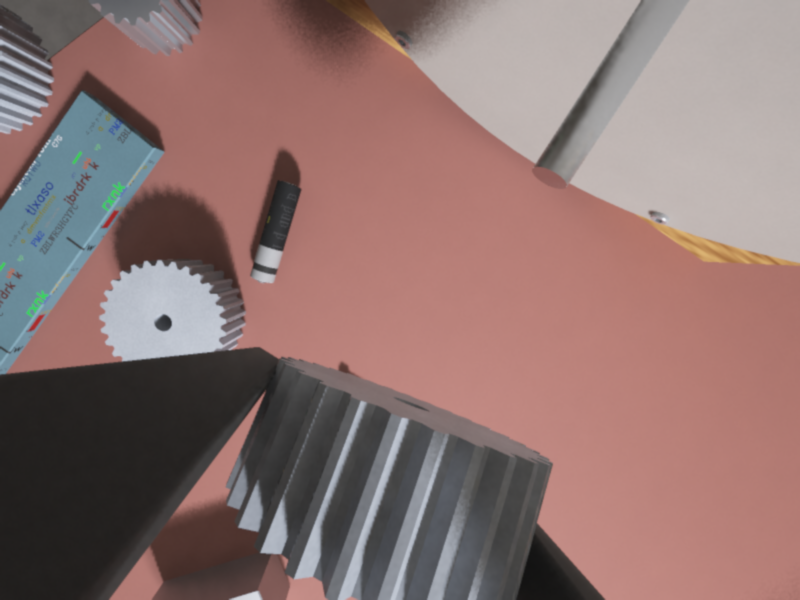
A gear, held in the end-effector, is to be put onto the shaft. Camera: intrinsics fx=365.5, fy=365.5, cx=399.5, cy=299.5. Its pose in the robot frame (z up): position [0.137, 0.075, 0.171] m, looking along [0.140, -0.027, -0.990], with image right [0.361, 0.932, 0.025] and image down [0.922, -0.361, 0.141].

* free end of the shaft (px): (549, 178)
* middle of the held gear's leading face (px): (411, 404)
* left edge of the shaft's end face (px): (532, 169)
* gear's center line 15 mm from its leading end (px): (383, 484)
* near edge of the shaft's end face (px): (553, 171)
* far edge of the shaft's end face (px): (545, 184)
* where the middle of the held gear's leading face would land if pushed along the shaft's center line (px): (554, 185)
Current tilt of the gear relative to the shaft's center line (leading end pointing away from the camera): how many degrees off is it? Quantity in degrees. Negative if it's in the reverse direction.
14
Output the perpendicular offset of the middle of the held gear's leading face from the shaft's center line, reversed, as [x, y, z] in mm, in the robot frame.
[-1.5, -1.1, 1.3]
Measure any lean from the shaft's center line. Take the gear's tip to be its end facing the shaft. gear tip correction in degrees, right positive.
14
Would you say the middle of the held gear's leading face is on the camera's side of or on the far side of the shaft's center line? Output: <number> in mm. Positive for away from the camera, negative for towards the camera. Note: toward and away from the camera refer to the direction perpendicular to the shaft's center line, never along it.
1.8
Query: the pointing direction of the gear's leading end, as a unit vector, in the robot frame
[-0.70, 0.65, -0.29]
